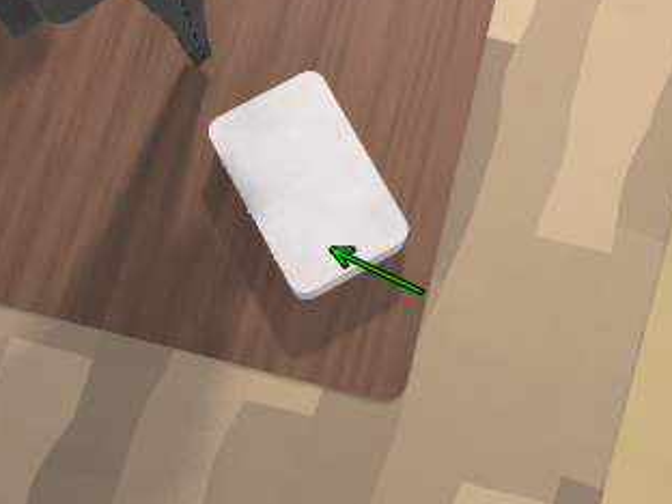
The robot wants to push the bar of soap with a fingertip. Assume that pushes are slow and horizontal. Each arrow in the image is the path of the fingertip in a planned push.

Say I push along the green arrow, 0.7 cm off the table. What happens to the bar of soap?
It slides, and turns clockwise by about 10° (seen from above).
